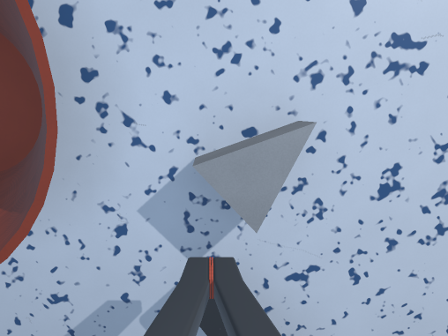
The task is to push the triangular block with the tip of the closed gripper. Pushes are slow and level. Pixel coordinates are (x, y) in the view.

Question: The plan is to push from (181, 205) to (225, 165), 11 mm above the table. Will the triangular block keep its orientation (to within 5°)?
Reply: No.
